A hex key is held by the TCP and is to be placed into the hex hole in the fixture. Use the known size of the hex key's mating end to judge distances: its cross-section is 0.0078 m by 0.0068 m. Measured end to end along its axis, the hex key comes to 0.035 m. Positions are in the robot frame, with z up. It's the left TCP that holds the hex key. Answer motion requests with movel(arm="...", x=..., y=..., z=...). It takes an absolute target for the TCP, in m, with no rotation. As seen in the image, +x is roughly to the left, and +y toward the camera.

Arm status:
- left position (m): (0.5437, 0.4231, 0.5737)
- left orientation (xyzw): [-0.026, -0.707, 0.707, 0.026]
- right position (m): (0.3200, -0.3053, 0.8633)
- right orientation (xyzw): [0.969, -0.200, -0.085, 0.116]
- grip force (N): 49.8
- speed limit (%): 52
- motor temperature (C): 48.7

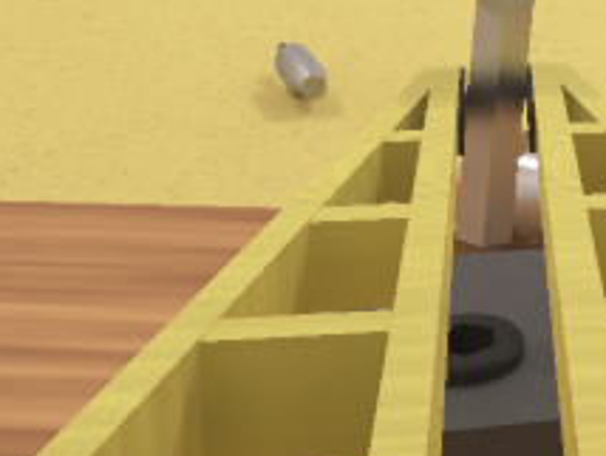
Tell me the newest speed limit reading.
52%
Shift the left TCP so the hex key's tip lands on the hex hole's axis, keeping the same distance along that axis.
movel(arm="left", x=0.5463, y=0.4292, z=0.5737)
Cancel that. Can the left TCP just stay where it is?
movel(arm="left", x=0.5437, y=0.4231, z=0.5737)
